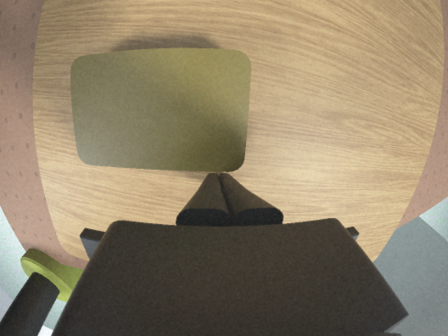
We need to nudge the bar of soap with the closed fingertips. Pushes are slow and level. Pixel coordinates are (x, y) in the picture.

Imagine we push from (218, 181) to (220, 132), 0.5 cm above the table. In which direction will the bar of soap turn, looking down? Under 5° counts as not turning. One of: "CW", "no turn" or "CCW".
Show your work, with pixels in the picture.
In the picture, it goes mostly up.
The center of mass is at (157, 108).
The push's line passes right of the center of mass.
Pushing up, right of the center of mass, turns it counterclockwise.
Answer: CCW
